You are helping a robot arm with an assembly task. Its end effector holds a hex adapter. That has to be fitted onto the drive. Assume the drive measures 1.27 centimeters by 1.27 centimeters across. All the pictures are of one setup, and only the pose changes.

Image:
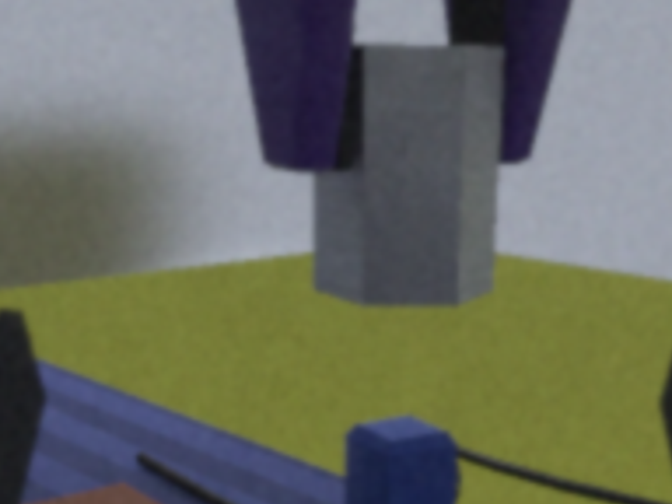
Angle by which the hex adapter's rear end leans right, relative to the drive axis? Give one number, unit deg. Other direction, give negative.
0.0

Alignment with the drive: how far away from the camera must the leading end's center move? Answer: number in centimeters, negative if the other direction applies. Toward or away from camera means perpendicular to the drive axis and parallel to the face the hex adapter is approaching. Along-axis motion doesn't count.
0.00

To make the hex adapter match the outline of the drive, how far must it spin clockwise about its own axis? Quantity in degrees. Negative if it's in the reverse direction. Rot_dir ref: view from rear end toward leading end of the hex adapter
0.0
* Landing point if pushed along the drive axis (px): (400, 427)
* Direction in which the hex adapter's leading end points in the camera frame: [-0.01, 0.96, 0.27]

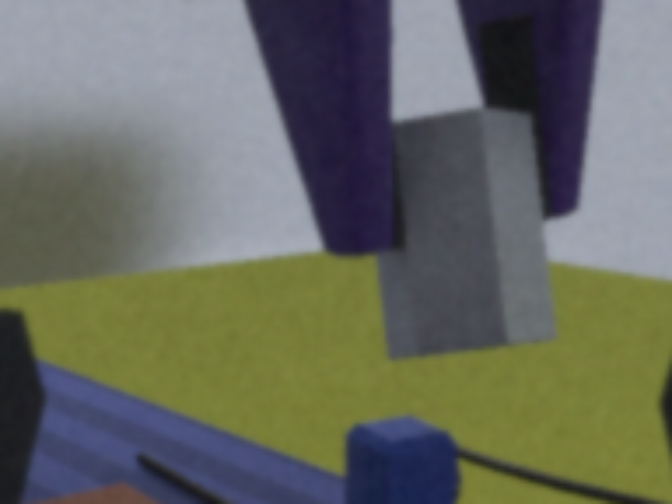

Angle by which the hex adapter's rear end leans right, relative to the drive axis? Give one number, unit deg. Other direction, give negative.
-8.5

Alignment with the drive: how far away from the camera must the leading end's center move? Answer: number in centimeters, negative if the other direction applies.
-0.78

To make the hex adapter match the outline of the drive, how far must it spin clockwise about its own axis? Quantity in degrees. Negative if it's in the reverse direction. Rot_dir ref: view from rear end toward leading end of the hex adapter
-12.8
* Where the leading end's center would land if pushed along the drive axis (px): (468, 414)
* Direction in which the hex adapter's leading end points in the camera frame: [0.12, 0.99, 0.02]

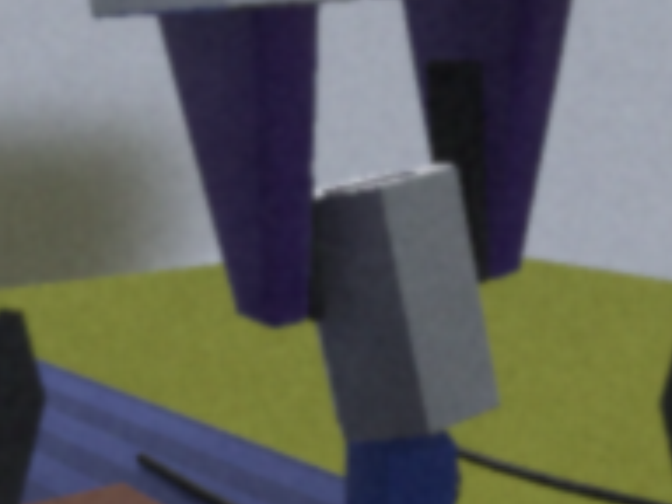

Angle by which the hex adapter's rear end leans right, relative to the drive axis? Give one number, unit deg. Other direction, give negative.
-12.6

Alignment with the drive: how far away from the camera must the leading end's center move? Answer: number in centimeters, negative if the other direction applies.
0.40

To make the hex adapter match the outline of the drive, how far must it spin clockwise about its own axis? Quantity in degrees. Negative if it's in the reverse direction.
-25.6
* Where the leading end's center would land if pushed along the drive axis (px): (415, 435)
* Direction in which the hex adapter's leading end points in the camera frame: [0.21, 0.95, 0.23]

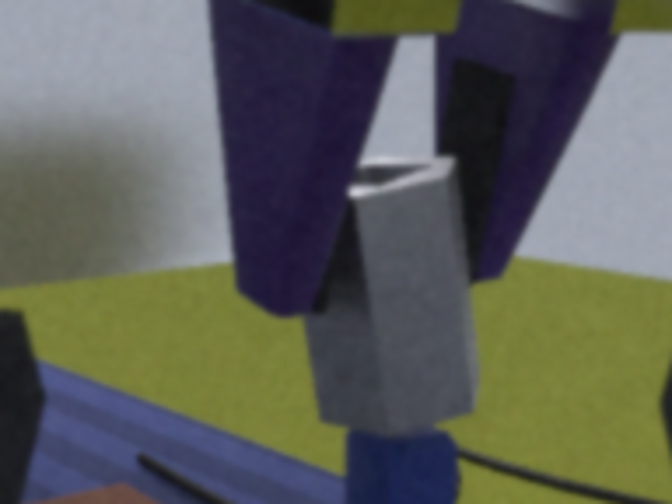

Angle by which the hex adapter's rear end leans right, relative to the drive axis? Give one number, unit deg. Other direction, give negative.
-8.6

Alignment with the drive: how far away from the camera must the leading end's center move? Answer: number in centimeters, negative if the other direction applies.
-0.01

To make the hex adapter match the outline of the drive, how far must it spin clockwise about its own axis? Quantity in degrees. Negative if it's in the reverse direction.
18.2
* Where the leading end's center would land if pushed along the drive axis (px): (401, 427)
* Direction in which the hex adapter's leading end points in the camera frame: [0.14, 0.92, 0.36]

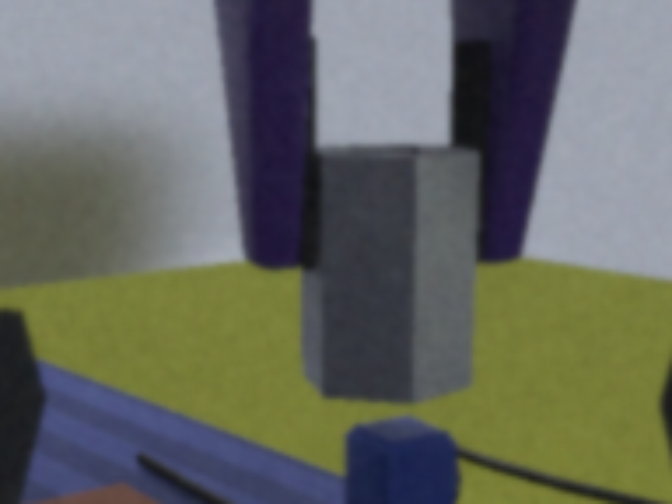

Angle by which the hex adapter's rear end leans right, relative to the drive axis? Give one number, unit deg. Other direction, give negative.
-0.3

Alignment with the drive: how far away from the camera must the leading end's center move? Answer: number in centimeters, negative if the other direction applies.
-0.17

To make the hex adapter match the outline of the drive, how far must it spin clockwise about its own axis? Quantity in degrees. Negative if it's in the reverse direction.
-16.3
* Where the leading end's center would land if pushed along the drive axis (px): (384, 424)
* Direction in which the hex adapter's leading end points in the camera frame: [0.00, 0.96, 0.29]

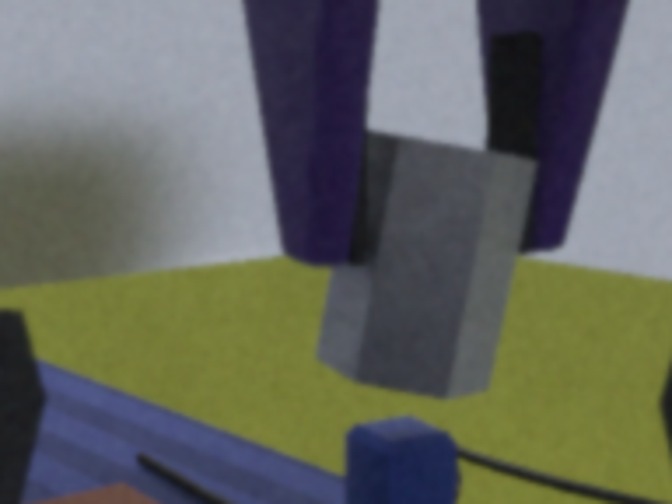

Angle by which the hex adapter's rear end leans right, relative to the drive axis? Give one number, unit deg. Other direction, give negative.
9.6

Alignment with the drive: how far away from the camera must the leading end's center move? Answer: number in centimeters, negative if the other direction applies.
-0.01

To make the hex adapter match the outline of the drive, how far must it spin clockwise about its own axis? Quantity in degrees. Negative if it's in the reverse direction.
-5.3
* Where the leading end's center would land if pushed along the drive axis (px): (400, 427)
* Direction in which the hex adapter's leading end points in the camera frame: [-0.18, 0.96, 0.23]

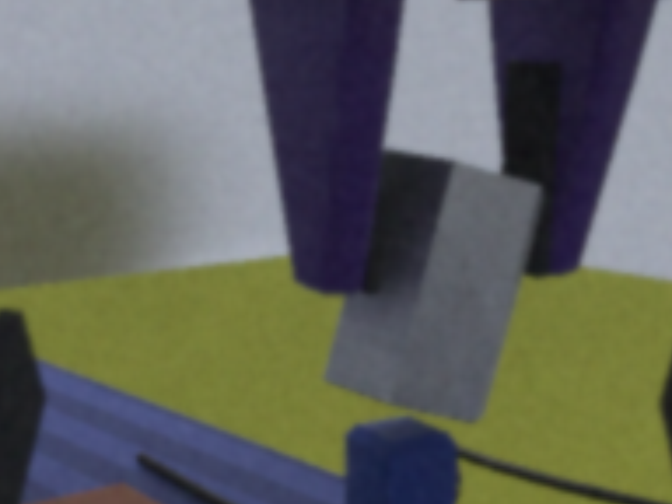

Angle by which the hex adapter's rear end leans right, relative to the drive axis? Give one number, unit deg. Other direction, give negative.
13.8

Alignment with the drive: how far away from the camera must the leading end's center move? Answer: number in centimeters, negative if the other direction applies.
0.16

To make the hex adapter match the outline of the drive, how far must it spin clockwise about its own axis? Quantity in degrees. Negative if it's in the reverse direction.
14.6
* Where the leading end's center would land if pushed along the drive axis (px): (404, 430)
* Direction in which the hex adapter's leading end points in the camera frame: [-0.26, 0.96, 0.11]

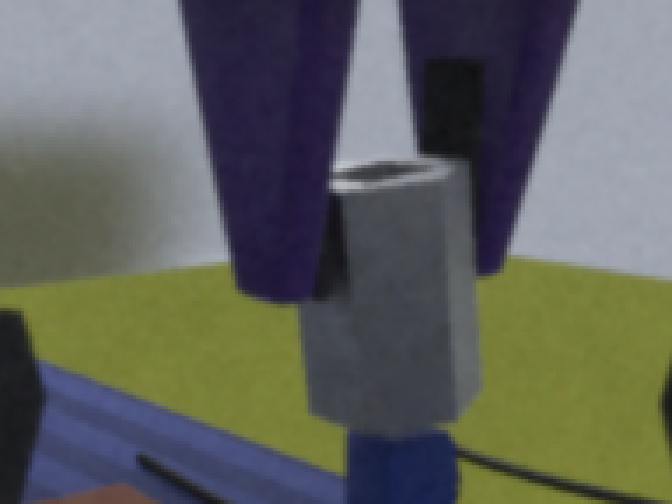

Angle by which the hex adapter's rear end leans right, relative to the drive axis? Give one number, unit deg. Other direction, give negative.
-5.8

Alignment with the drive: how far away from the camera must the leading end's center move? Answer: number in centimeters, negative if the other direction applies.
0.23

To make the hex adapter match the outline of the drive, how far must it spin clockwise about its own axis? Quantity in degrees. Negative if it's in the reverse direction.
6.8
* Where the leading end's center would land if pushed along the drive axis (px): (395, 432)
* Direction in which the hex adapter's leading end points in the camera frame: [0.09, 0.93, 0.35]
